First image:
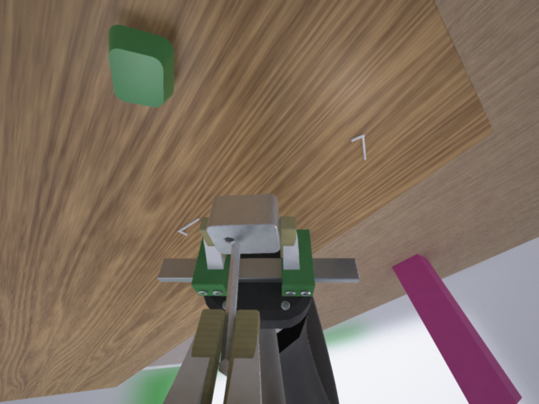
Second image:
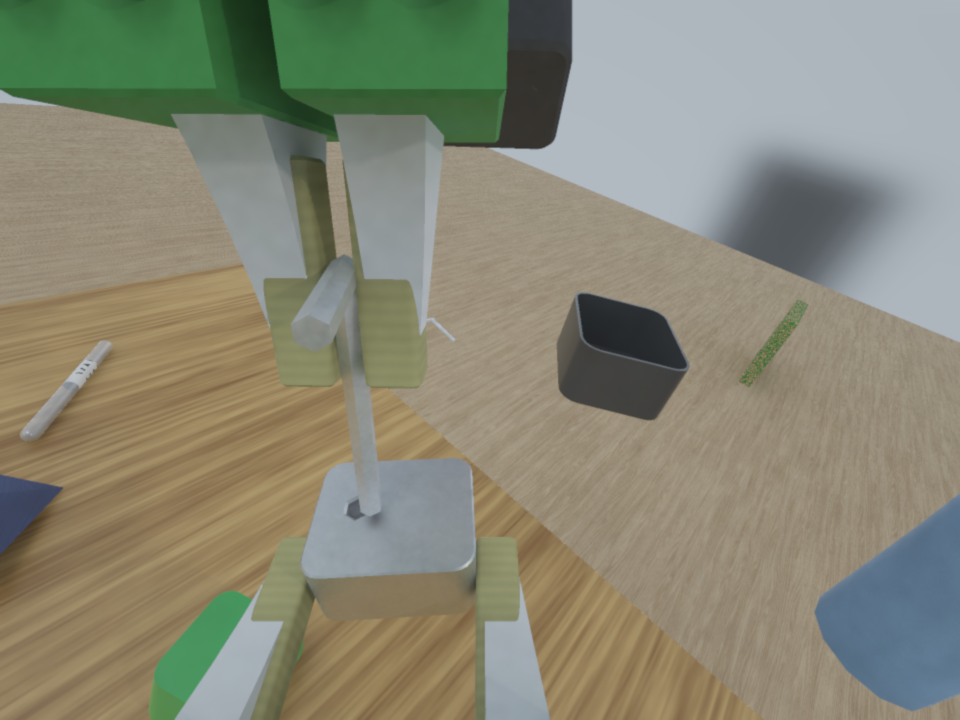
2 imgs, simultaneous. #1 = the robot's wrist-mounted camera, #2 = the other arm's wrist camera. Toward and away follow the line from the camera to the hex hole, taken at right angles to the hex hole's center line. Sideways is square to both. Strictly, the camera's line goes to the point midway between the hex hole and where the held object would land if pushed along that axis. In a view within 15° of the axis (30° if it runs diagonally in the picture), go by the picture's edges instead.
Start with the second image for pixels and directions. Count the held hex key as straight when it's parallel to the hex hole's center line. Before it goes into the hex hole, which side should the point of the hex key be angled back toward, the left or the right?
It should be angled back toward the right.

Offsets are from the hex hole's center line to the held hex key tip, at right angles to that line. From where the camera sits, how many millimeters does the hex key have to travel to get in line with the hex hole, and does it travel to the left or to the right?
2 mm, to the left

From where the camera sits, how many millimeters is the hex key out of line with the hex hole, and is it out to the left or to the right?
2 mm, to the right

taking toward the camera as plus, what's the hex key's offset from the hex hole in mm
+2 mm

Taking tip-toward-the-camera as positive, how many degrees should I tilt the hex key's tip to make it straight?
-3 degrees

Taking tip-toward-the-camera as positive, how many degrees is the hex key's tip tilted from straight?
3 degrees
